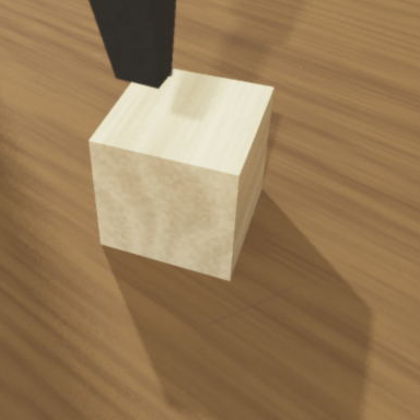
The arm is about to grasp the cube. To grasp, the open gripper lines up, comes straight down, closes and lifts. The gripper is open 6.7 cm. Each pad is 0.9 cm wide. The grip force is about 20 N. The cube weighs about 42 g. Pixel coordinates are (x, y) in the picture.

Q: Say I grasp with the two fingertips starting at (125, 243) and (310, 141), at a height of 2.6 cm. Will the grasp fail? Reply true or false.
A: true
